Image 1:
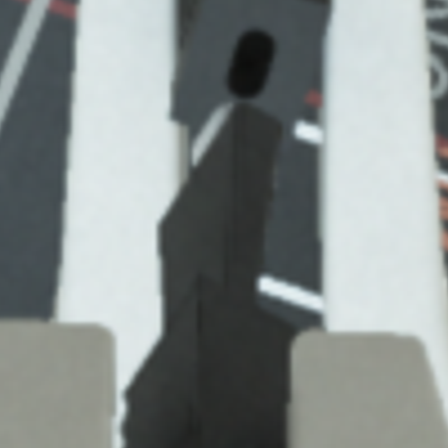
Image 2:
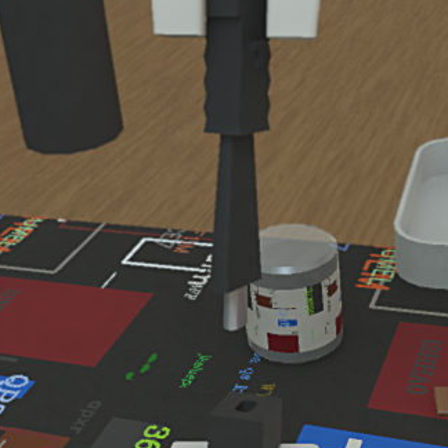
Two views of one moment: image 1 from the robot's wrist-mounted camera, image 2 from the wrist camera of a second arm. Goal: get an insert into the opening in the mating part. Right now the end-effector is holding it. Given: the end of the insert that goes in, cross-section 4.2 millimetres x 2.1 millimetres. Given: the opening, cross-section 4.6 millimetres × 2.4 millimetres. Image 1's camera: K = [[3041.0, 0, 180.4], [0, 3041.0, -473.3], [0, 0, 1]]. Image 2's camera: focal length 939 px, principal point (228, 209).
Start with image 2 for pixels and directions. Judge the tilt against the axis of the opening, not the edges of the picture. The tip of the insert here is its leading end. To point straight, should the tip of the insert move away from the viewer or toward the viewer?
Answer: toward

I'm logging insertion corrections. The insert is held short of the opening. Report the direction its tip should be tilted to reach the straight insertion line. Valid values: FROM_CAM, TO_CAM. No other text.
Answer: TO_CAM

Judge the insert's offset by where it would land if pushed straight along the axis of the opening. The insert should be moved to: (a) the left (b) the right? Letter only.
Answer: b

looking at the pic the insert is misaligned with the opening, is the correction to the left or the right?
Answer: to the right

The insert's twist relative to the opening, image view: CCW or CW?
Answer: CW

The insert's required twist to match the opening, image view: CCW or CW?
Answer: CCW
